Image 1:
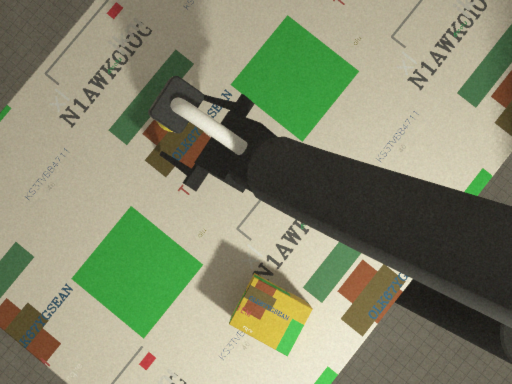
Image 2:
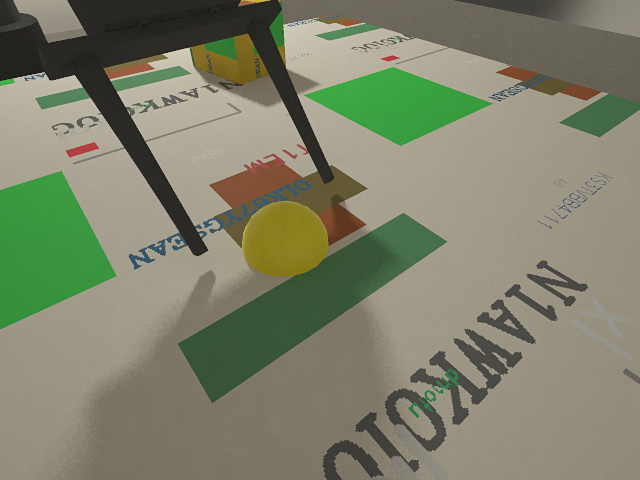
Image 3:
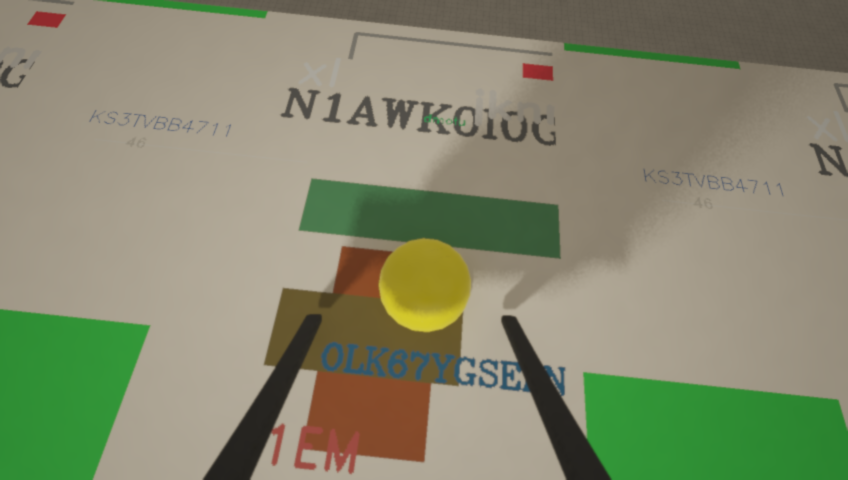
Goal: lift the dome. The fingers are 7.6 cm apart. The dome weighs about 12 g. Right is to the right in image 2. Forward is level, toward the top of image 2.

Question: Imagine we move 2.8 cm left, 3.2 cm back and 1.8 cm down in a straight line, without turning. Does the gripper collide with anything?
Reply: Yes.
